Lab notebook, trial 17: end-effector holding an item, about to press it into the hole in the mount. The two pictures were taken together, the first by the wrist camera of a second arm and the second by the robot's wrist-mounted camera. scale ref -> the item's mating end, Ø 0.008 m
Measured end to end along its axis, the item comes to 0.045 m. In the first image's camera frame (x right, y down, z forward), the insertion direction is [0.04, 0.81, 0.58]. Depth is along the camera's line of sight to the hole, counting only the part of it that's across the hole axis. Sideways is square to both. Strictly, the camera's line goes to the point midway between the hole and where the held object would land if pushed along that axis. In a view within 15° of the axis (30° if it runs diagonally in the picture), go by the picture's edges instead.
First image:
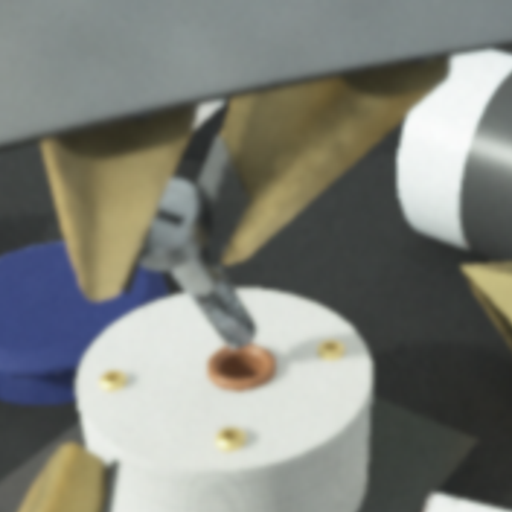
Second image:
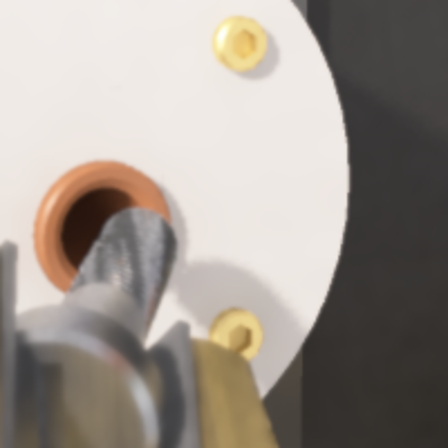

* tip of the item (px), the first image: (239, 332)
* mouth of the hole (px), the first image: (241, 362)
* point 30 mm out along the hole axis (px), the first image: (233, 236)
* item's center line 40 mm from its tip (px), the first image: (169, 230)
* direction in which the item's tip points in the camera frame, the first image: [0.28, 0.42, 0.86]
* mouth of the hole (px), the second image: (107, 234)
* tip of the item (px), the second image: (139, 244)
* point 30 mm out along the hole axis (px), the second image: (237, 307)
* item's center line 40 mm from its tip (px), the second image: (65, 402)
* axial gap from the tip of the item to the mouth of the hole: 7.1 mm
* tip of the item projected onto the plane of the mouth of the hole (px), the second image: (113, 230)
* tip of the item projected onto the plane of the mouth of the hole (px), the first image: (241, 359)
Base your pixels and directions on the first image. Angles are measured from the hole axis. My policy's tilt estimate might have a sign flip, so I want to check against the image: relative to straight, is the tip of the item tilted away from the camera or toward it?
The tip is tilted away from the camera.
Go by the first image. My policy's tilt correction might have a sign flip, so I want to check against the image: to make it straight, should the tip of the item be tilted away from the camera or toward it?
The tip should be tilted toward the camera.
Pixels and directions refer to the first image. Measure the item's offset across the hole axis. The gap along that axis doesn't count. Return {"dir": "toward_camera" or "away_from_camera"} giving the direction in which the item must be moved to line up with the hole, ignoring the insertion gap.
{"dir": "toward_camera"}
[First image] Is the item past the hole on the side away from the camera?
Yes
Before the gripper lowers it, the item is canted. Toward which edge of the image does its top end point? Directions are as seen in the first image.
Left
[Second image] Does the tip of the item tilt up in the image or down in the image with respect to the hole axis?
up
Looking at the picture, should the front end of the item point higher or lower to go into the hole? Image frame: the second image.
lower
